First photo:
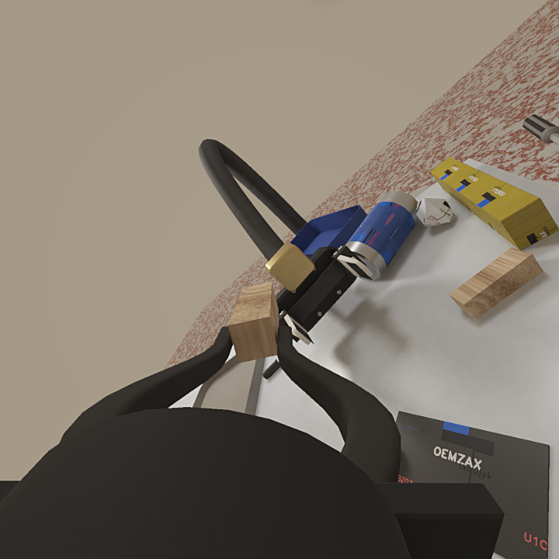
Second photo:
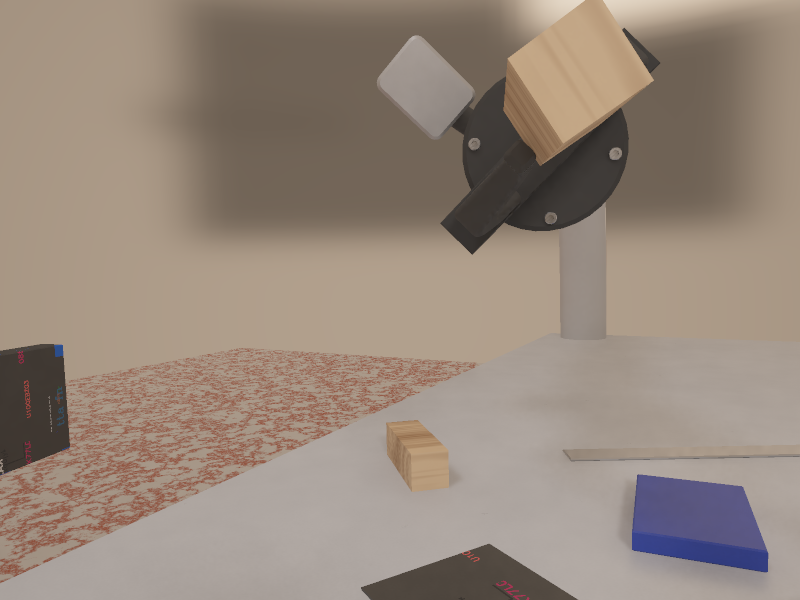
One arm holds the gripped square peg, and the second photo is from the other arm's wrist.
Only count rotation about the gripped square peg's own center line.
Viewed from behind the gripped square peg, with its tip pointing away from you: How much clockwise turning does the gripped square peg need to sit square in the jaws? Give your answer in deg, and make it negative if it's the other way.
12
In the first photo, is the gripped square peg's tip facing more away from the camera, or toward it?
away
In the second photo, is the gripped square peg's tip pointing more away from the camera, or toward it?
toward
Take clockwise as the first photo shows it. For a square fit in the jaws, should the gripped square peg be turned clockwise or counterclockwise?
clockwise
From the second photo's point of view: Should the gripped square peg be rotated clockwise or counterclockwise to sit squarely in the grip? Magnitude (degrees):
counterclockwise, 12°
